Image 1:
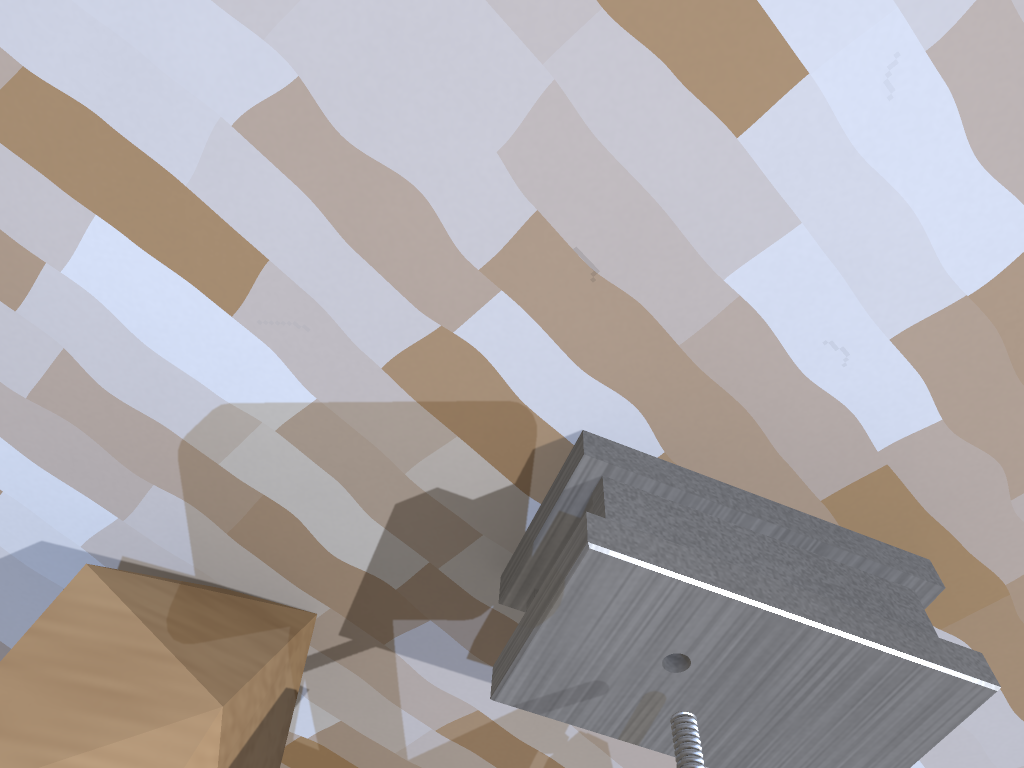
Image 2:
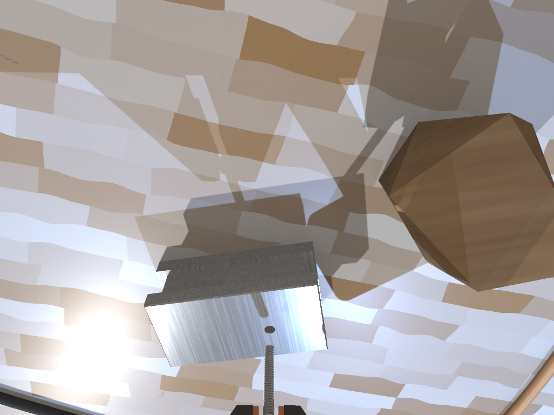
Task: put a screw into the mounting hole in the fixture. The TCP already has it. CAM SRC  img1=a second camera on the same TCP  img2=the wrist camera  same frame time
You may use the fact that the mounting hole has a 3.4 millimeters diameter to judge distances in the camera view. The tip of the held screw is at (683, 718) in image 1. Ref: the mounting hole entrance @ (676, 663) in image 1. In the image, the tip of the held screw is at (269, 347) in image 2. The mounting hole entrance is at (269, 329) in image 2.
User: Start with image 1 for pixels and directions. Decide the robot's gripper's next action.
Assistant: It's lined up and straight, so push it straight in.
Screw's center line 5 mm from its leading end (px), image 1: (689, 760)
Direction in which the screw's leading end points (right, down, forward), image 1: [0.05, -0.52, 0.86]
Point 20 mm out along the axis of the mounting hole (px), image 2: (268, 384)
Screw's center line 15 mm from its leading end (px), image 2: (268, 391)
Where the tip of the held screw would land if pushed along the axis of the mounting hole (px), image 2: (269, 329)
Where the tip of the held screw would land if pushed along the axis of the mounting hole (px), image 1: (675, 664)
